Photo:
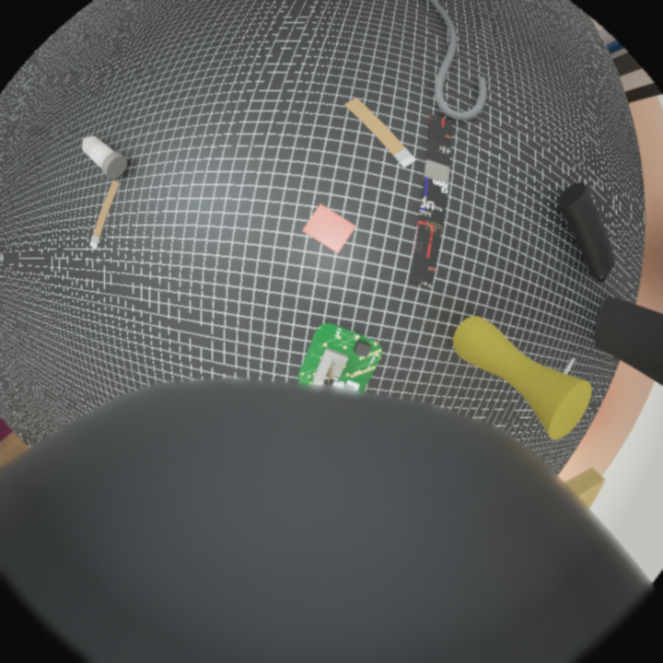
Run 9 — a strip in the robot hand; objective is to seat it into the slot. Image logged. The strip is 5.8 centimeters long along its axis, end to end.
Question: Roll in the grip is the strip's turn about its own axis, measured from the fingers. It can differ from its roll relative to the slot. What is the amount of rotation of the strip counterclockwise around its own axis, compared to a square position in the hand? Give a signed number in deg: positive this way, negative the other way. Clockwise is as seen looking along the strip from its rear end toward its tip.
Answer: 0
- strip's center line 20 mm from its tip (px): (331, 376)
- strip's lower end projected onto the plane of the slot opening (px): (332, 364)
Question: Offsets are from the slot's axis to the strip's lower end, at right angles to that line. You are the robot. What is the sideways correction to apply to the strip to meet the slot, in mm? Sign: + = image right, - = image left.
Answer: -2 mm
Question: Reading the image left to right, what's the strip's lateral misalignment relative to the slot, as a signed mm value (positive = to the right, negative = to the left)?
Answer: +2 mm
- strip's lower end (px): (332, 366)
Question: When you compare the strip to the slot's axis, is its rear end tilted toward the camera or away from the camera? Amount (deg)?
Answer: toward, 8°
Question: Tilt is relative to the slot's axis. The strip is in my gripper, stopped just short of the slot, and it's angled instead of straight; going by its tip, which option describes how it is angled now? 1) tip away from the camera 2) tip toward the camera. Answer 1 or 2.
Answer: 1
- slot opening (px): (330, 370)
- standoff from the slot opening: 2 mm
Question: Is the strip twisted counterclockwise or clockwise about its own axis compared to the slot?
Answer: counterclockwise
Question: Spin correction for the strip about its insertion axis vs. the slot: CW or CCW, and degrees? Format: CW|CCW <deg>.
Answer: CW 26
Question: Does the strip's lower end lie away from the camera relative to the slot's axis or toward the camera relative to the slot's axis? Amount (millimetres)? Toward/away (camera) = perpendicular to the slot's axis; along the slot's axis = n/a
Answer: toward, 4 mm
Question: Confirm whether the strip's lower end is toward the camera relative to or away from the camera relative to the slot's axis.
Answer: toward
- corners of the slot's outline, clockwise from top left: (331, 362), (335, 363), (328, 377), (325, 376)
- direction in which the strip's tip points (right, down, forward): [0.04, -0.17, 0.98]
